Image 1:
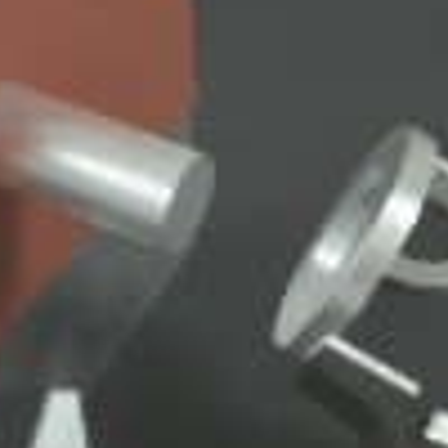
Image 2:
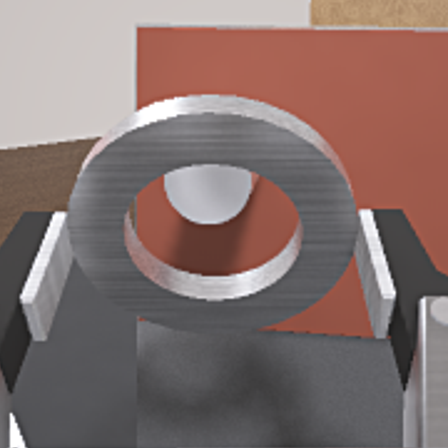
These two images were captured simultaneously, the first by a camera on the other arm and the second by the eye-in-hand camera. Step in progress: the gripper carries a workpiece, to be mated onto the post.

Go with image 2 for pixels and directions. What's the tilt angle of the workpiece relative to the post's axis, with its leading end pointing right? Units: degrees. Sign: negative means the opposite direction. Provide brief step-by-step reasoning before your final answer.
Leading end at (214, 215)
10 mm back along its center line: (212, 253)
If it were straight, that would be at (204, 231)
The difference has a component of 6.8 px right
At about 5.92 px/mm, that's 6.8 / 5.92 = 1.1 mm
Its tail end leans asin(1.1 / 10) = 6° that way, so its leading end points left
Answer: -6
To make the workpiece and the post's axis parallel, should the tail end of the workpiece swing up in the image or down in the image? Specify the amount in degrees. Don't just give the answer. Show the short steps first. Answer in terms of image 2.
Leading end at (214, 215)
10 mm back along its center line: (212, 253)
If it were straight, that would be at (204, 231)
The difference has a component of 24.3 px down in the image
At about 5.81 px/mm, that's 24.3 / 5.81 = 4.2 mm
Its tail end leans asin(4.2 / 10) = 25° that way, so its leading end points up in the image
Answer: Up, 25 deg
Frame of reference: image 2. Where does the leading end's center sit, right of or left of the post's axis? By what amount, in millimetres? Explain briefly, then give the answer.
Leading end at (214, 215), post at (207, 181)
Gap along the axis ≈ 29.8 mm
Pushed straight on, it lands at (235, 181)
Its miss has a component of 28.3 px right
Scale that way ≈ 4.26 px/mm
Offset = 28.3 / 4.26 = 6.6 mm
Answer: Right, 6.6 mm
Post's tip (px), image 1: (189, 204)
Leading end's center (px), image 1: (340, 232)
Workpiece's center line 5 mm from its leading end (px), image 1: (362, 245)
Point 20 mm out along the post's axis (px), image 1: (280, 239)
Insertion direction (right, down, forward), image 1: [-0.91, -0.34, 0.22]
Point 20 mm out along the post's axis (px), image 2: (189, 201)
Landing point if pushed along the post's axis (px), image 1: (205, 181)
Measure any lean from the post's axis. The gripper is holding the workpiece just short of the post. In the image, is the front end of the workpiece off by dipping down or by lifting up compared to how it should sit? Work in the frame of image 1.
up
